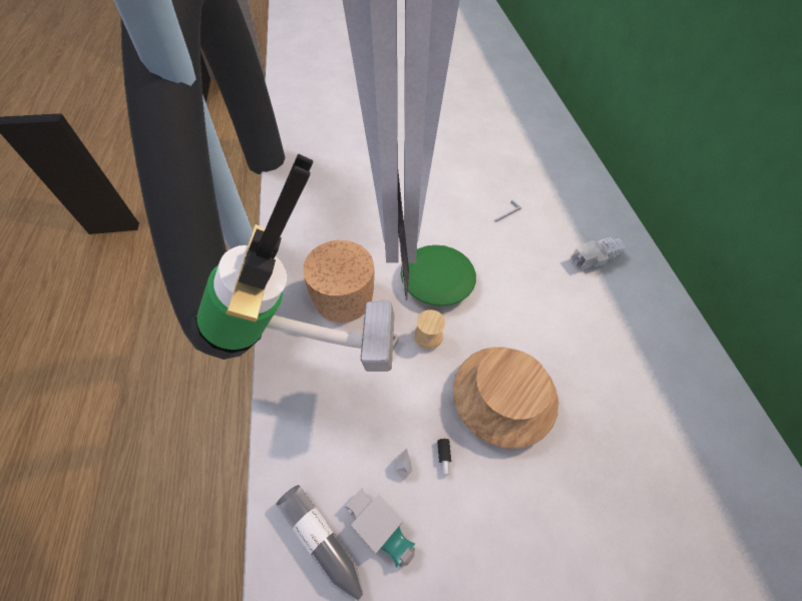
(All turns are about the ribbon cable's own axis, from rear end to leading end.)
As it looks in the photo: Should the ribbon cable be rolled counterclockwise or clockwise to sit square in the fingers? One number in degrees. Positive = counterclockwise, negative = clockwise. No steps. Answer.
-6
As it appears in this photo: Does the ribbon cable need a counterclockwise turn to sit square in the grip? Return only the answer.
No
